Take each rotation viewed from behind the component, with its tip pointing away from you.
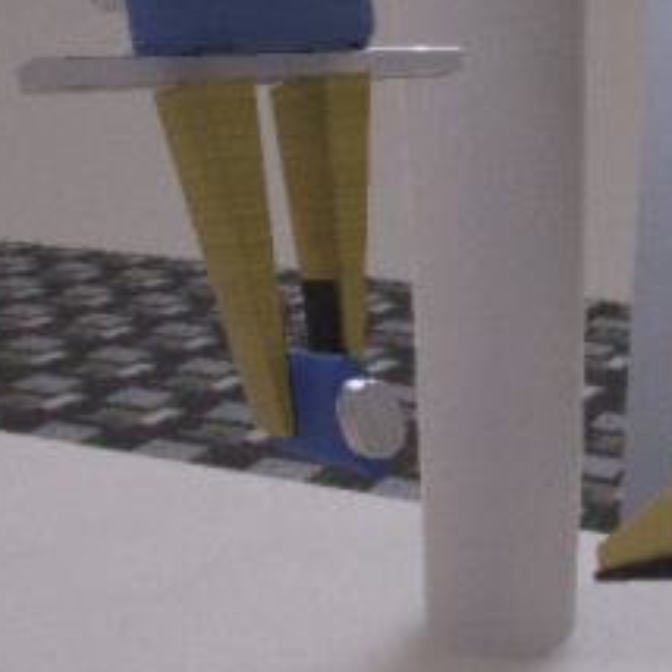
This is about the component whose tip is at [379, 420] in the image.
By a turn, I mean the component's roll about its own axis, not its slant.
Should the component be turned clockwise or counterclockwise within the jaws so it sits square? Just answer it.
Counterclockwise
